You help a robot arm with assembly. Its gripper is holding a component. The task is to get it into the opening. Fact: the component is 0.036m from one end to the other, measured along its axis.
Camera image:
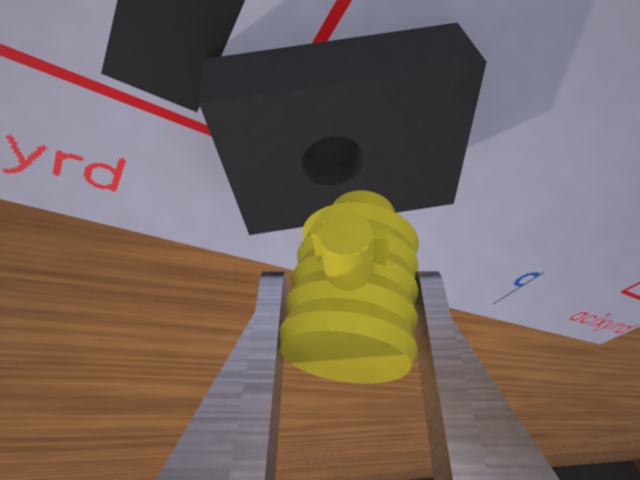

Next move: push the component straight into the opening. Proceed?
Not yet. Tilt the component's back end 15.6° right, pivoting on its tip. Move the component 5 mm left and 1 mm away from the camera. Then guide it straight in.

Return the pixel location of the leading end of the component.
(363, 212)

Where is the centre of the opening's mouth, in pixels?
(333, 162)

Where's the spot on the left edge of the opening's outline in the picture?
(302, 169)

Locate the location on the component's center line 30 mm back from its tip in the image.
(348, 327)

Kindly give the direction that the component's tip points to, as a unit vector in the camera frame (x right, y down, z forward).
[0.14, -0.78, 0.61]

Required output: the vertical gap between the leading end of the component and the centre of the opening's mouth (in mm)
21 mm

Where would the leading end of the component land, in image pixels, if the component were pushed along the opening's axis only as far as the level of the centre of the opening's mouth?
(349, 155)
